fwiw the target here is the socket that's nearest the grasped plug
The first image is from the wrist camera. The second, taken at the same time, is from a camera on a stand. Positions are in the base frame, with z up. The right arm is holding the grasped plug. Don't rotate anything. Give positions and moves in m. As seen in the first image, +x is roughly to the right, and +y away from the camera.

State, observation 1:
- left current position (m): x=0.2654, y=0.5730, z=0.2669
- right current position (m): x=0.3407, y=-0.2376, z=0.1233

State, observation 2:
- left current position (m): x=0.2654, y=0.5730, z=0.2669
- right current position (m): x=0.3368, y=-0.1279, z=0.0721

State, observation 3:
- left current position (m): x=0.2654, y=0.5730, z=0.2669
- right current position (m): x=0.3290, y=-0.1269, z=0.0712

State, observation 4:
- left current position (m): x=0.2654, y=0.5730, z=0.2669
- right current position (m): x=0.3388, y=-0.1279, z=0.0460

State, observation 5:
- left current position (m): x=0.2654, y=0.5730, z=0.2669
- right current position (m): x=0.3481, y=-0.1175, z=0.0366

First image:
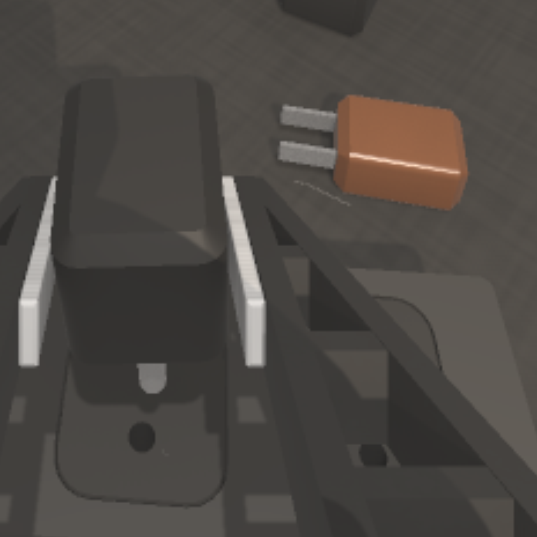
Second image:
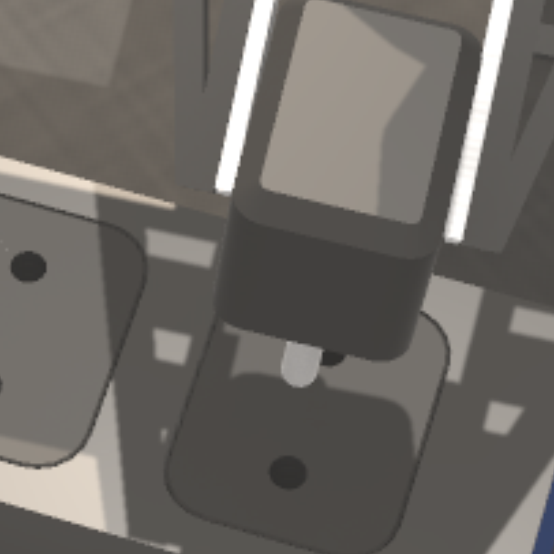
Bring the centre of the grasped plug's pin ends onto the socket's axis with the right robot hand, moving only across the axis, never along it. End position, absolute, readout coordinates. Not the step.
x=0.3467, y=-0.1162, z=0.0366
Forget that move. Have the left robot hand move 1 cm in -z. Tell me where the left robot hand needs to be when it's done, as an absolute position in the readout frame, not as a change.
x=0.2654, y=0.5730, z=0.2569
